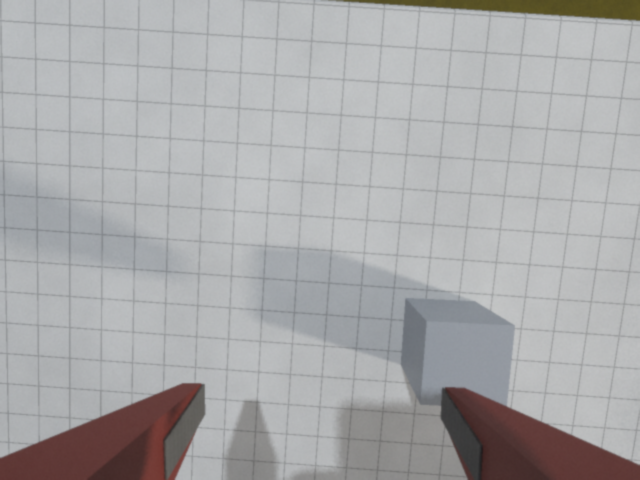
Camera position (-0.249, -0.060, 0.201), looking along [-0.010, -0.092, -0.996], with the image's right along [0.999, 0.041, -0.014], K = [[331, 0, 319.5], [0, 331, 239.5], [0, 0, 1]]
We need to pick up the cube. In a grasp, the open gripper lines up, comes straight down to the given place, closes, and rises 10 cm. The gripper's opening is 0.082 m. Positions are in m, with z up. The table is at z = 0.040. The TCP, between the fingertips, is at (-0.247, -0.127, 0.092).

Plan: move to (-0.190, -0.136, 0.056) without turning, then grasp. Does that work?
Yes
